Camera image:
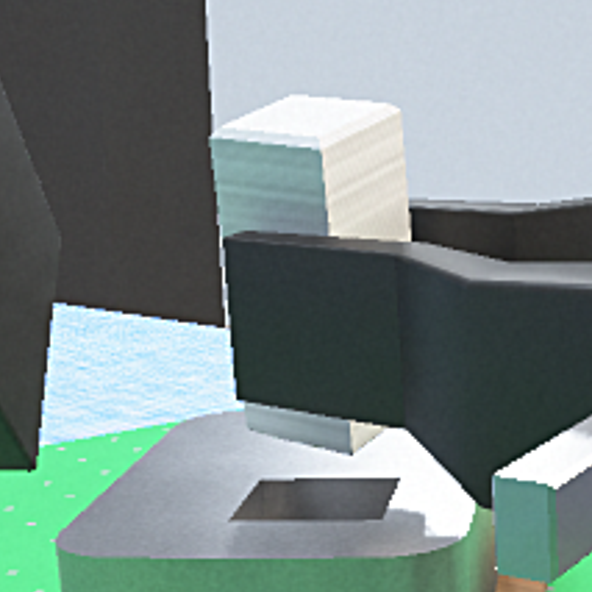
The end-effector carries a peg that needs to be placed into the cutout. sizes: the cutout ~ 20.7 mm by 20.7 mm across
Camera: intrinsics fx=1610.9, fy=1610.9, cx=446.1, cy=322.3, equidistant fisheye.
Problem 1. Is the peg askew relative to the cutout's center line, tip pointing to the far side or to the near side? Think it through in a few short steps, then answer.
If it were straight, the peg would be seen about 77° from end-on
It's seen about 64° from end-on
Its tail end leans 77 - 64 = 13° to the near side, so its tip points to the far side
So: Far side

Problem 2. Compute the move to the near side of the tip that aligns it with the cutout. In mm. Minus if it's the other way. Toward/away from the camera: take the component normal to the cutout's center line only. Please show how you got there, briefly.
Tip at (337, 421), cutout at (317, 498)
Gap along the axis ≈ 8.7 mm
Pushed straight in, it lands at (341, 479)
Its miss has a component of 17.2 px to the far side
Scale that way ≈ 1.93 px/mm
Offset = 17.2 / 1.93 = 8.9 mm
So: +8.9

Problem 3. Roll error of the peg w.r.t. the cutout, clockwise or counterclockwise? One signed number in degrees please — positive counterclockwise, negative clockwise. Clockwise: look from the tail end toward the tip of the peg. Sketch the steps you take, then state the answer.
Across its tip, its midline runs from (292, 410) to (383, 431)
Matched to the cutout, that would run from (282, 422) to (392, 419)
So it's rolled about 27° clockwise
So: -27

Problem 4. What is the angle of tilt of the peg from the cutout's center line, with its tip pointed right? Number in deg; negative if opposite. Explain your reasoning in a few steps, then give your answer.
Tip at (337, 421)
30 mm back along its center line: (315, 221)
If it were straight, that would be at (324, 210)
The difference has a component of 9.7 px left
At about 7.31 px/mm, that's 9.7 / 7.31 = 1.3 mm
Its tail end leans asin(1.3 / 30) = 2° that way, so its tip points right
So: +2
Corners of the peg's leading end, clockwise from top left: (259, 433), (324, 389), (414, 408), (351, 455)
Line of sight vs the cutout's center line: 74°
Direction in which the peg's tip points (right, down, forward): [0.07, 0.92, 0.39]
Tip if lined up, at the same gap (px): (313, 437)
